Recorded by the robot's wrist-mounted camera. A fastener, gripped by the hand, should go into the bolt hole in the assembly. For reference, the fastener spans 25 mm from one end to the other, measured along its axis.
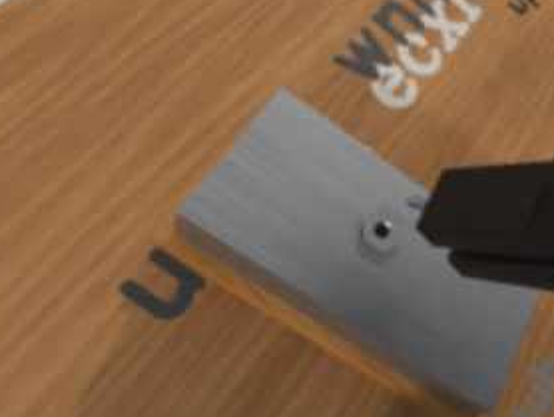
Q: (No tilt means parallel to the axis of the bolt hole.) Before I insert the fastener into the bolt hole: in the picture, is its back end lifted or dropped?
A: Dropped
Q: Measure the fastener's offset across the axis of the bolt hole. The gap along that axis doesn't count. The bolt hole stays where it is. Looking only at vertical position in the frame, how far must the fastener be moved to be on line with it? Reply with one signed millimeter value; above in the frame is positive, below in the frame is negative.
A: -1.3 mm
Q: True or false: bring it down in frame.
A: True
